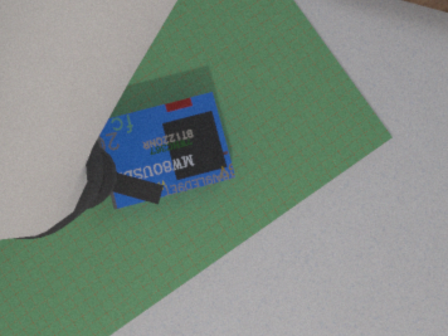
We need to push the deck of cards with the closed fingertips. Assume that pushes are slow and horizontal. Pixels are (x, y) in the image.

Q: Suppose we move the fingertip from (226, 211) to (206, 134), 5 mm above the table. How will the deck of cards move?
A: It slides, and turns counterclockwise by about 35° (seen from above).
